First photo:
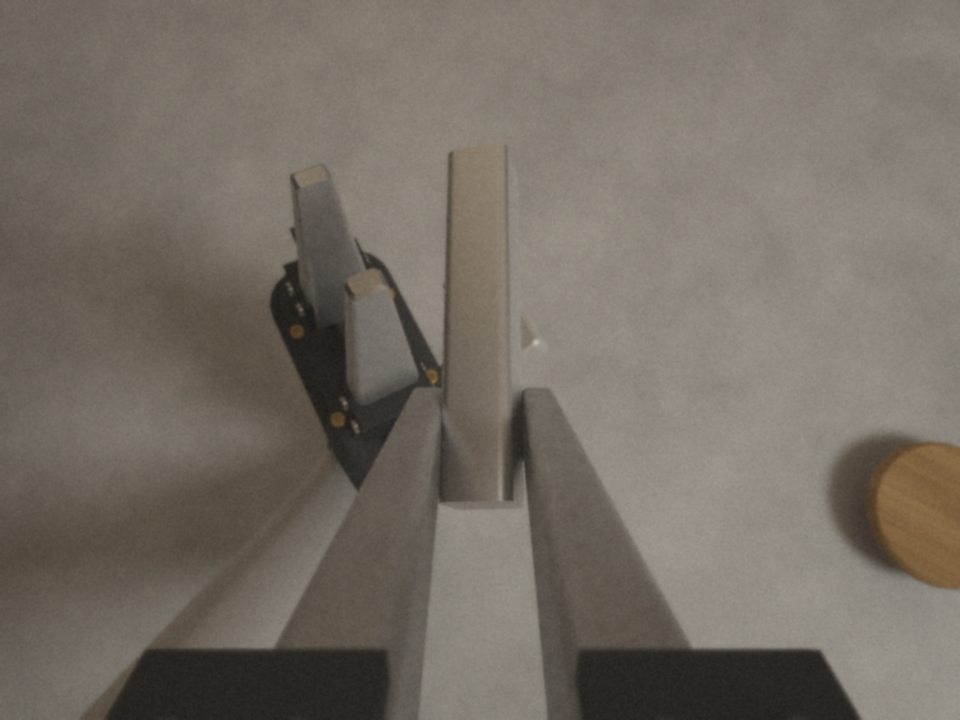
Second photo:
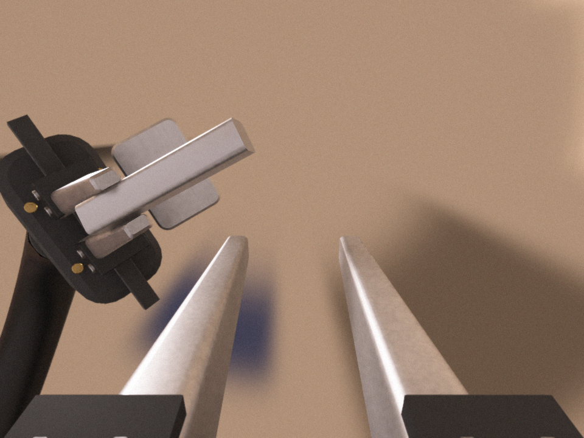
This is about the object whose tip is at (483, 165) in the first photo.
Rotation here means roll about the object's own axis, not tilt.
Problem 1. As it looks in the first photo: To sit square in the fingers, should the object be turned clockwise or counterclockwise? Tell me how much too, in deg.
15° clockwise
